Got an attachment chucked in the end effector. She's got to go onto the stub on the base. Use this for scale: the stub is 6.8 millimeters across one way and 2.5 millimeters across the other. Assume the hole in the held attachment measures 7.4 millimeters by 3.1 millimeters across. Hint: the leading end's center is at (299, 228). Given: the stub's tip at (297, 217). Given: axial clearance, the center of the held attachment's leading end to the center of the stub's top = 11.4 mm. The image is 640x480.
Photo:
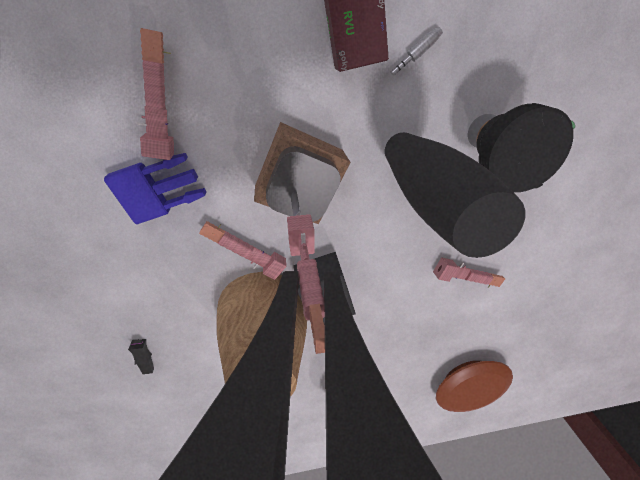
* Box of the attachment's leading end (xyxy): [286, 213, 311, 241]
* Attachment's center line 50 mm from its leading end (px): (314, 309)
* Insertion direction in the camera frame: [-0.13, -0.52, 0.84]
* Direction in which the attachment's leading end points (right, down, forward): [-0.16, -0.65, 0.75]
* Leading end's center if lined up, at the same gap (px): (299, 228)
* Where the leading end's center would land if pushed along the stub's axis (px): (297, 217)
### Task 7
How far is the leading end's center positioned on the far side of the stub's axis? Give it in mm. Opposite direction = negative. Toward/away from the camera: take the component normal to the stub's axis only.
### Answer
0.0
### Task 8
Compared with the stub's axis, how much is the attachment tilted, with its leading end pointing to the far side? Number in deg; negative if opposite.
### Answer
-9.0
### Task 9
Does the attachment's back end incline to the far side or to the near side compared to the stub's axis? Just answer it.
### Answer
Far side
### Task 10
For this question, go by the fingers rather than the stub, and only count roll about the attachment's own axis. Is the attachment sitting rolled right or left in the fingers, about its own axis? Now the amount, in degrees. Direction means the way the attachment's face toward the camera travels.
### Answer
Left, 0.1 degrees
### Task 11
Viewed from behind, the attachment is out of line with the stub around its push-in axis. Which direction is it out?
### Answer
Counterclockwise
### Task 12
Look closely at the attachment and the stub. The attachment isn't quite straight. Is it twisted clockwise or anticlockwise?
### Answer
anticlockwise
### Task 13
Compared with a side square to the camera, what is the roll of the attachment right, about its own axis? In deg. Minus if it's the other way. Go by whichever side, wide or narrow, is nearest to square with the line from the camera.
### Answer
+5.7
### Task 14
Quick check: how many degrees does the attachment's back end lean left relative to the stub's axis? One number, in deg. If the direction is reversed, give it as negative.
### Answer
-0.5
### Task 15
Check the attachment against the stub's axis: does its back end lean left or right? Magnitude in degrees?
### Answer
Right, 0.5 degrees
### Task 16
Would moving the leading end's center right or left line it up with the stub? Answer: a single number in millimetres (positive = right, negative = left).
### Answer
-0.2
